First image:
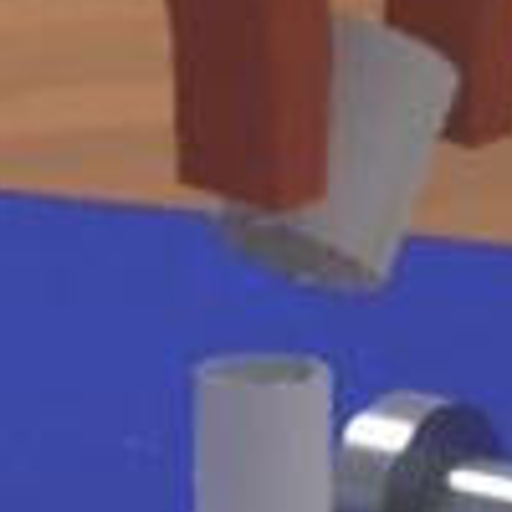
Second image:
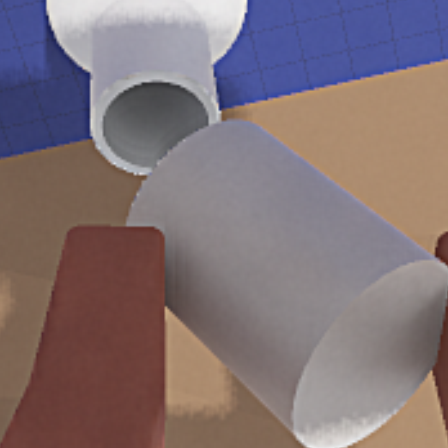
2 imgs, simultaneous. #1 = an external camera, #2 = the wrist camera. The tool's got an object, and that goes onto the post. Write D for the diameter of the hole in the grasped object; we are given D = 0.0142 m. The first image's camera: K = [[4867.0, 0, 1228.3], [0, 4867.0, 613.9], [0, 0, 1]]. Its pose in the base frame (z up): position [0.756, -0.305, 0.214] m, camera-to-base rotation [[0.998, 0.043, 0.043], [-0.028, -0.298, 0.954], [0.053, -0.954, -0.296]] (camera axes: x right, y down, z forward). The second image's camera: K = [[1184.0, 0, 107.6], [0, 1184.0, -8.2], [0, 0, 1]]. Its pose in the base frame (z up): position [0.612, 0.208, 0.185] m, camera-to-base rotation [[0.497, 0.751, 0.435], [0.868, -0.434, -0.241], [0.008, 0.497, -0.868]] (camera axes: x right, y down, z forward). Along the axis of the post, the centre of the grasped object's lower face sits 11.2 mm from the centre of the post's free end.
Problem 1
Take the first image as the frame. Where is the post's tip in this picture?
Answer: (262, 369)
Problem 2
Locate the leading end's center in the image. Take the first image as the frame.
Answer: (294, 256)
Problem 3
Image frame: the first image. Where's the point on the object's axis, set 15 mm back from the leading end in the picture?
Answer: (344, 122)
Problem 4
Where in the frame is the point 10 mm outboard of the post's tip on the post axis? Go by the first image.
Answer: (262, 273)
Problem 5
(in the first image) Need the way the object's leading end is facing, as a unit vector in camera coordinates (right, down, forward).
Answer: [-0.30, 0.93, -0.23]
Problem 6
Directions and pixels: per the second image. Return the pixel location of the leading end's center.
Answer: (201, 203)
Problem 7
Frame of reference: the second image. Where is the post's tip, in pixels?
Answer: (155, 125)
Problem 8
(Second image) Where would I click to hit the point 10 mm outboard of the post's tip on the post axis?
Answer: (160, 187)
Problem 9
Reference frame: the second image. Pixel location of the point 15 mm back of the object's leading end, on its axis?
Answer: (308, 296)
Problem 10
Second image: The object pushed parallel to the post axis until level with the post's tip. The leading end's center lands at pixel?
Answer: (193, 133)
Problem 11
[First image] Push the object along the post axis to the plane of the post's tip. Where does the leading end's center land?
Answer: (295, 363)
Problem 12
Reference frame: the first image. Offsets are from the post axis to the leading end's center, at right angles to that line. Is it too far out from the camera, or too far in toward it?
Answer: Too far out from the camera, 2.4 mm.
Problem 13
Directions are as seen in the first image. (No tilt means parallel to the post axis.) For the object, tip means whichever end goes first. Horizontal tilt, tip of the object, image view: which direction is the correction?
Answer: Right
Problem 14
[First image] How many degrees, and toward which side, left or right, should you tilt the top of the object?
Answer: 20 degrees, left
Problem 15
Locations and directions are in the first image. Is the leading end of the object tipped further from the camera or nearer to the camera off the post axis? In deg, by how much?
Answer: 28° nearer
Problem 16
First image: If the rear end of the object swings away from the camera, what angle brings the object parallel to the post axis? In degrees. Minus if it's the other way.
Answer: -28
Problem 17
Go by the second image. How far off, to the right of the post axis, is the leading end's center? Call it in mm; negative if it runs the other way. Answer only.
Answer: +3.8
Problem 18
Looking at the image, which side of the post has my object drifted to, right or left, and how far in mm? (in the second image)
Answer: Right, 3.8 mm
